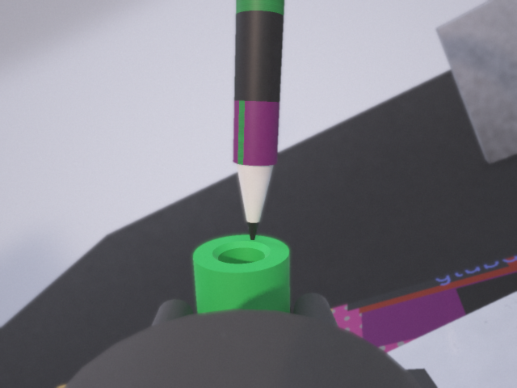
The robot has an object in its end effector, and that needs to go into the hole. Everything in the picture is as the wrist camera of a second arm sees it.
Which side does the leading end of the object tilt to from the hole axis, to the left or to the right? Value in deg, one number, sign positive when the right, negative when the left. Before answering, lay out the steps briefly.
Leading end at (252, 239)
50 mm back along its center line: (257, 90)
If it were straight, that would be at (246, 90)
The difference has a component of 10.5 px to the right
At about 3.15 px/mm, that's 10.5 / 3.15 = 3.3 mm
Its rear end leans asin(3.3 / 50) = 4° that way, so its leading end points to the left
=> -4
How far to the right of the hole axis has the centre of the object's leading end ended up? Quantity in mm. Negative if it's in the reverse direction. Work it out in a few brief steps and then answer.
Leading end at (252, 239), hole at (241, 251)
Gap along the axis ≈ 0.2 mm
Pushed straight in, it lands at (252, 240)
Its miss has a component of 11.6 px to the right
Scale that way ≈ 2.98 px/mm
Offset = 11.6 / 2.98 = 3.9 mm
=> +3.9
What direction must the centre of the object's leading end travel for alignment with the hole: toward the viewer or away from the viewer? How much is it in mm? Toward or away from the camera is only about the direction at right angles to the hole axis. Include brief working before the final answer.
Leading end at (252, 239), hole at (241, 251)
Gap along the axis ≈ 0.2 mm
Pushed straight in, it lands at (252, 240)
Its miss has a component of 11.0 px away from the viewer
Scale that way ≈ 1.11 px/mm
Offset = 11.0 / 1.11 = 9.9 mm
=> toward, 9.9 mm
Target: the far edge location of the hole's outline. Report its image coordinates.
(241, 242)
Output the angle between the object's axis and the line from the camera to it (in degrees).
70°
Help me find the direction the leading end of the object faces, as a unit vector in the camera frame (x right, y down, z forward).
[-0.03, 0.97, 0.23]
